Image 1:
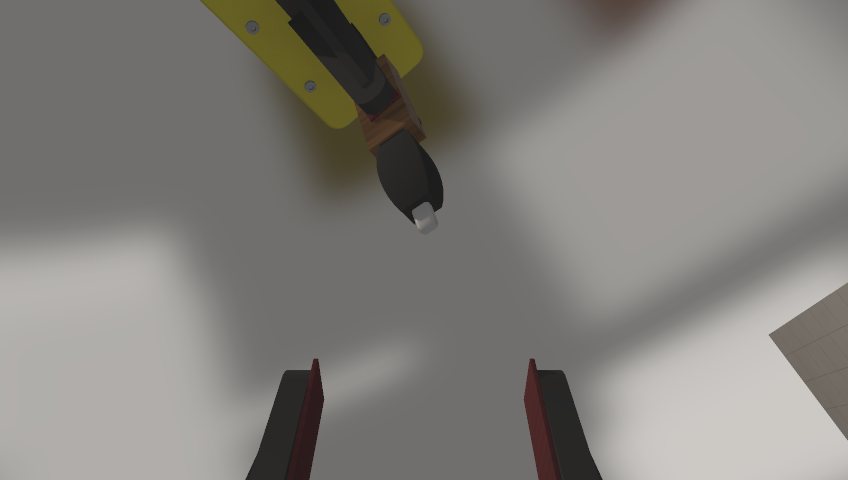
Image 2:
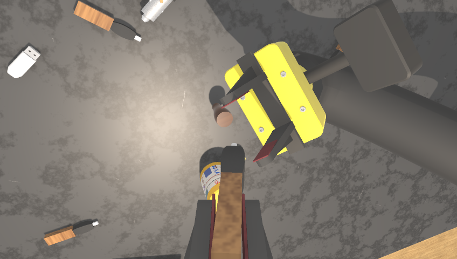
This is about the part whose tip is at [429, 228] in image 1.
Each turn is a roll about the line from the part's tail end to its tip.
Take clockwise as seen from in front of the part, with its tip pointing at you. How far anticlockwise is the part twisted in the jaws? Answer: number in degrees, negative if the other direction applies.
0
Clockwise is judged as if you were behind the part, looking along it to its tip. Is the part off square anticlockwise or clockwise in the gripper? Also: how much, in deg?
0 degrees
